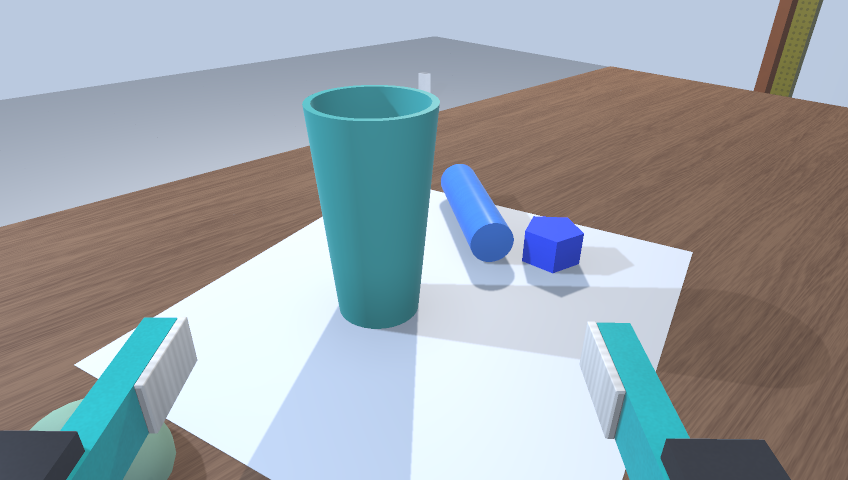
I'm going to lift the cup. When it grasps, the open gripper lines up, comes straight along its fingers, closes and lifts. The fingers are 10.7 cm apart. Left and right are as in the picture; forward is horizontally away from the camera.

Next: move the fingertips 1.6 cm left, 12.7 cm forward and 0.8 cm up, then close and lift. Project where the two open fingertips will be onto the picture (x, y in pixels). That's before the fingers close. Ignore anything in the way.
(254, 150) and (483, 153)

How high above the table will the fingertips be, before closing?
9.2 cm

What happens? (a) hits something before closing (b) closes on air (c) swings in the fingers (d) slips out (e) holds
e

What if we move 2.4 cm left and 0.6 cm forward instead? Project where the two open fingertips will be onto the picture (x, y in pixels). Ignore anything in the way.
(115, 324) and (492, 328)

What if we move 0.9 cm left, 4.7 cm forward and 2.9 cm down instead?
(230, 319) and (517, 323)

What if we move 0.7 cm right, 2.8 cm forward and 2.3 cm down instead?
(257, 340) and (574, 344)

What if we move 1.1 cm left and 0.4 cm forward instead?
(159, 329) and (541, 334)

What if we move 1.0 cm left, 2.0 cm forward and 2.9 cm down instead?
(201, 370) and (525, 374)

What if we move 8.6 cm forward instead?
(269, 204) and (530, 207)

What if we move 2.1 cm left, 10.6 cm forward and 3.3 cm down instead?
(244, 250) and (472, 253)

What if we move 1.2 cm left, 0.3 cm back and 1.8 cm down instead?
(159, 393) and (534, 397)
